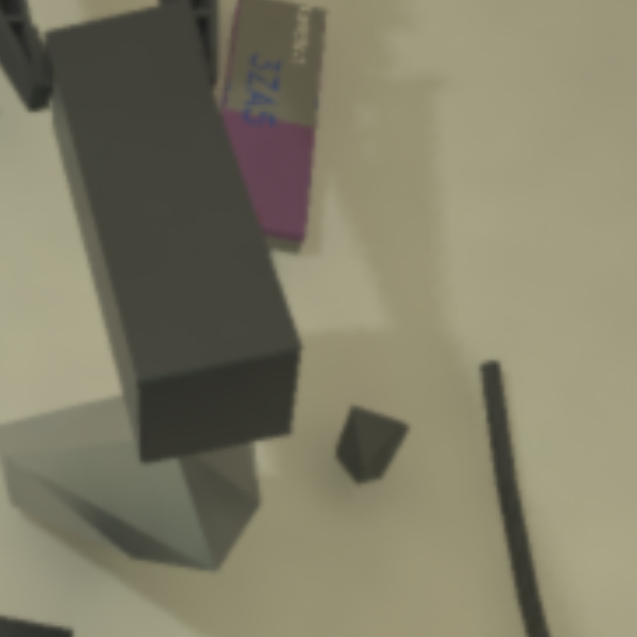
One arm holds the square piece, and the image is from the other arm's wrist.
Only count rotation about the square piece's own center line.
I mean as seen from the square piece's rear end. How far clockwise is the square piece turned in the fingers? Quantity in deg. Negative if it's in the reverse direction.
14
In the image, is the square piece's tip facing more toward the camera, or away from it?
toward
